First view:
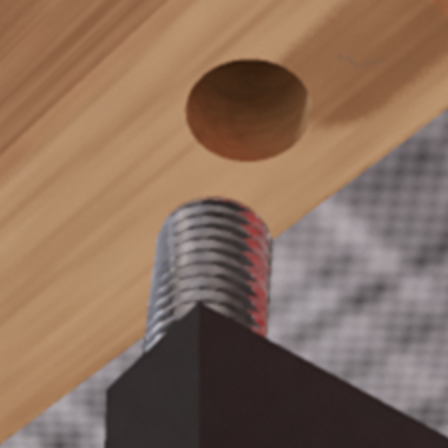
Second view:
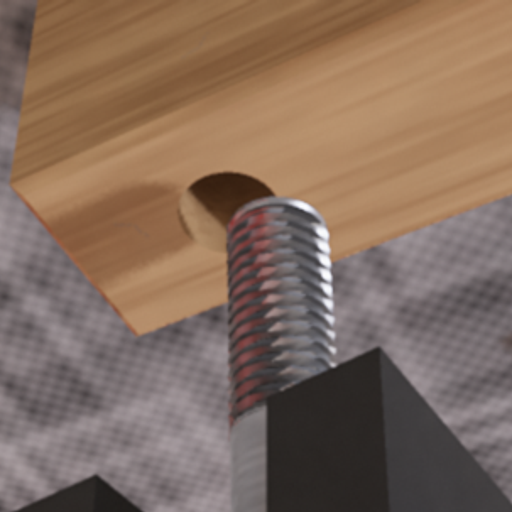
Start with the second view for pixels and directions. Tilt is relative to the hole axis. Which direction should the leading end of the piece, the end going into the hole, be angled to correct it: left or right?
right
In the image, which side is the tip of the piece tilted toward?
Left
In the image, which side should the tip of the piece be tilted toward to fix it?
Right
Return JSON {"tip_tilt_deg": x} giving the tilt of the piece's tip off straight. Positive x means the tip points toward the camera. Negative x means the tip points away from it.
{"tip_tilt_deg": 7}
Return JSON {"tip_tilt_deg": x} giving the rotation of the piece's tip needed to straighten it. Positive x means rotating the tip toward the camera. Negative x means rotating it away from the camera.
{"tip_tilt_deg": -7}
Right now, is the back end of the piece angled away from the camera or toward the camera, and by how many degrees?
Away from the camera, 7 degrees
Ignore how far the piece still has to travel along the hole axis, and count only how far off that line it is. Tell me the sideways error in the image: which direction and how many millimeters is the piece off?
Right, 4 mm
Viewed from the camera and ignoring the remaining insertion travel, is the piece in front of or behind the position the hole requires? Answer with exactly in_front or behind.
in_front
